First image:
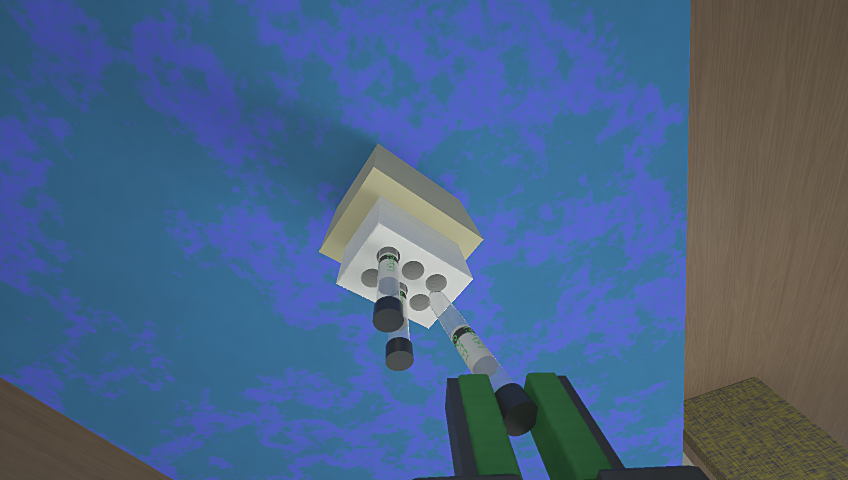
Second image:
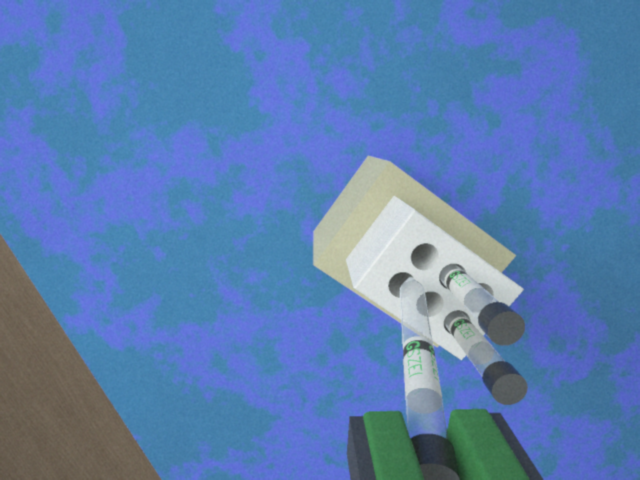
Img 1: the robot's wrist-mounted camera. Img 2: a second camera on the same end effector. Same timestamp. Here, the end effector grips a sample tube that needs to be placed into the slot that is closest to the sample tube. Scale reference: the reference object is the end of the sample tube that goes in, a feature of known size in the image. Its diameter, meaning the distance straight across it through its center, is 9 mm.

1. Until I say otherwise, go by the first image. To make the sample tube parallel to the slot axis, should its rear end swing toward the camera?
no
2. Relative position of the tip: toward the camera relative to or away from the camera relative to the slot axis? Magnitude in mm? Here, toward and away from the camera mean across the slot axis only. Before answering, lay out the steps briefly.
The first image: tip at (431, 292), slot at (436, 283)
The second image: tip at (410, 279), slot at (402, 285)
Let g be the gap along the axis, d the offset away from the first image's camera, and s the offset to the right in the first image
s ≈ -3.2 mm
In the first image it looks 4.0 mm out along the axis: 0.59 g + 0.81 d + 0.01 s = 4.0
In the second image it looks -0.1 mm out along the axis: 0.41 g - 0.85 d - 0.32 s = -0.1
Solving: g = 3.0 mm, d = 2.8 mm
So: away, 2.8 mm
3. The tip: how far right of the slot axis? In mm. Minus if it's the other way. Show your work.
Tip at (431, 292), slot at (436, 283)
Gap along the axis ≈ 3.1 mm
Pushed straight in, it lands at (431, 289)
Its miss has a component of 6.2 px left
Scale that way ≈ 1.95 px/mm
Offset = 6.2 / 1.95 = 3.2 mm
So: -3.2
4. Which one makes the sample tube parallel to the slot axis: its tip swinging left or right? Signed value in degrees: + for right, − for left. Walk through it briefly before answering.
Tip at (431, 292)
50 mm back along its center line: (473, 351)
If it were straight, that would be at (449, 376)
The difference has a component of 28.8 px right
At about 2.81 px/mm, that's 28.8 / 2.81 = 10.2 mm
Its rear end leans asin(10.2 / 50) = 12° that way, so its tip points left
So: 12
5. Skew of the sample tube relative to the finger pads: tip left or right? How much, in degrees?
left, 12°
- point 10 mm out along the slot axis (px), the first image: (439, 295)
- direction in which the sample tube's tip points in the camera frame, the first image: [-0.27, -0.25, 0.93]
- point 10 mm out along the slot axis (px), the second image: (408, 294)
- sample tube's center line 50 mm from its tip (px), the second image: (421, 374)
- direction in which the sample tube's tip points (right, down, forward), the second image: [0.15, -0.43, 0.89]
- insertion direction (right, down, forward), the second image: [-0.02, -0.25, 0.97]
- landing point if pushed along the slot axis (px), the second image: (408, 277)
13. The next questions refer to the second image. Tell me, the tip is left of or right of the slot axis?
right
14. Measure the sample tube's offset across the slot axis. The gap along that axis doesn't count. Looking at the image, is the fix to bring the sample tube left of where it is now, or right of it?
The fix is to bring it left.
